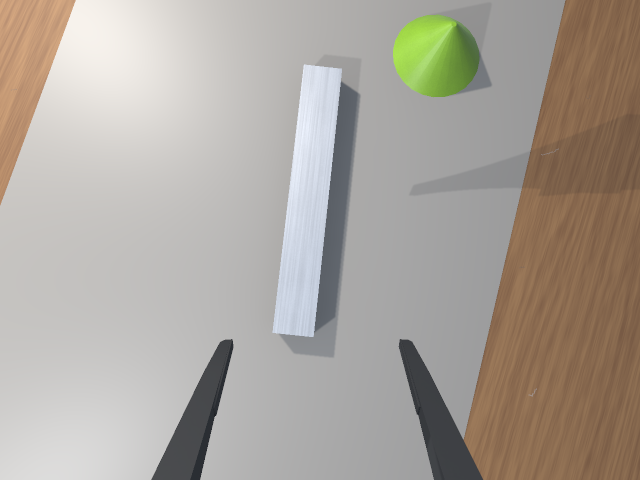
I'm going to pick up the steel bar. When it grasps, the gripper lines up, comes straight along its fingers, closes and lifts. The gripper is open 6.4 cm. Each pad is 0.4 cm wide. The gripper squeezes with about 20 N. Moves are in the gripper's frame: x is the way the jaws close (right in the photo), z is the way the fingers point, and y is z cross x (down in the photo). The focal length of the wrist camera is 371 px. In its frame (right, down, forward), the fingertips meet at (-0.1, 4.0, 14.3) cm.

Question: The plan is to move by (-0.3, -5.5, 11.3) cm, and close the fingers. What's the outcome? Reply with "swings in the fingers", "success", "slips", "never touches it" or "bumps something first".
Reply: never touches it

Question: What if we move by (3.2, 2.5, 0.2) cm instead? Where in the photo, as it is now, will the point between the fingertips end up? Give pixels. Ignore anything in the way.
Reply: (391, 382)

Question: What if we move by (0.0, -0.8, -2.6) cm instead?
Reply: (317, 383)
